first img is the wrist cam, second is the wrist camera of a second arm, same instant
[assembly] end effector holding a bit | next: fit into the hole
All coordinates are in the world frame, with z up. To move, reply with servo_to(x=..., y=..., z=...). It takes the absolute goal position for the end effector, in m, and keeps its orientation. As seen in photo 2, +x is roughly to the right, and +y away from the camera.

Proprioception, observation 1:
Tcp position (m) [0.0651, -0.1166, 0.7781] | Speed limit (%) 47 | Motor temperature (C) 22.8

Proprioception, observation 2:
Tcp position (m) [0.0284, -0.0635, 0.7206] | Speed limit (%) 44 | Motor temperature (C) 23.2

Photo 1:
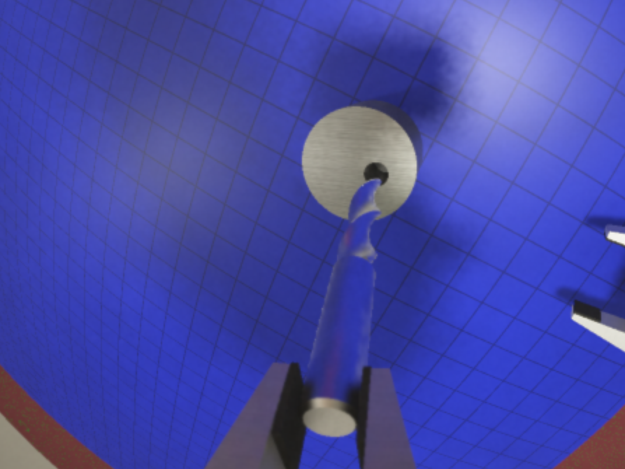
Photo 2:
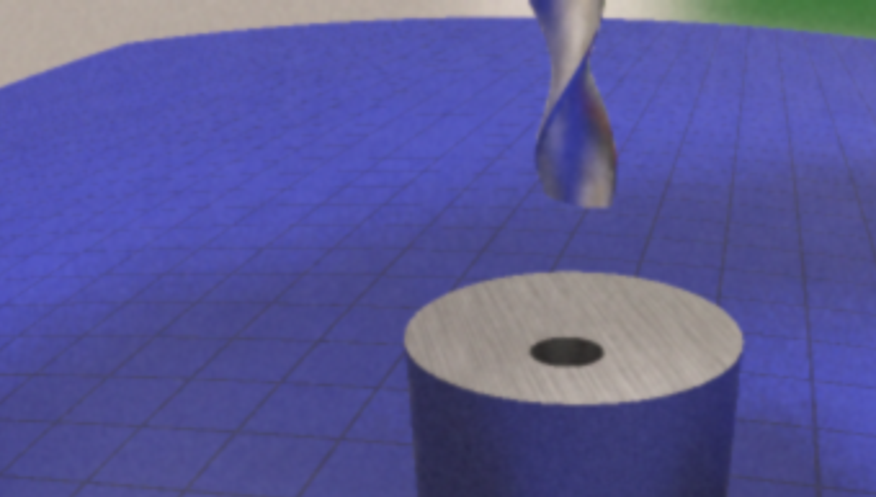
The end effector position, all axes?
[0.0284, -0.0635, 0.7206]
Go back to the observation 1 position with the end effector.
servo_to(x=0.0651, y=-0.1166, z=0.7781)
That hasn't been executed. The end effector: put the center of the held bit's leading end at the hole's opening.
servo_to(x=0.0264, y=-0.0618, z=0.6923)
